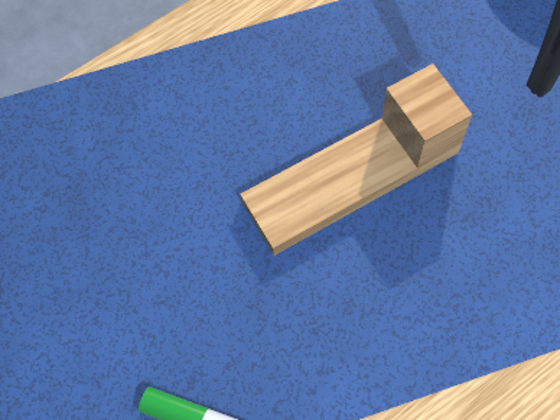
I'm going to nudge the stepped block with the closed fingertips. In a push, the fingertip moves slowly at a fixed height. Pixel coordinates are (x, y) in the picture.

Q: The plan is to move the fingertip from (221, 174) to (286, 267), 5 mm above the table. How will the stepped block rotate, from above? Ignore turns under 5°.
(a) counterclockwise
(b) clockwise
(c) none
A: a

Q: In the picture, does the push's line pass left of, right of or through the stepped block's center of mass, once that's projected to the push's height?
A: Left of it

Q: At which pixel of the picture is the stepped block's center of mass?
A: (381, 150)

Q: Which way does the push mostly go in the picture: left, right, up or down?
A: down
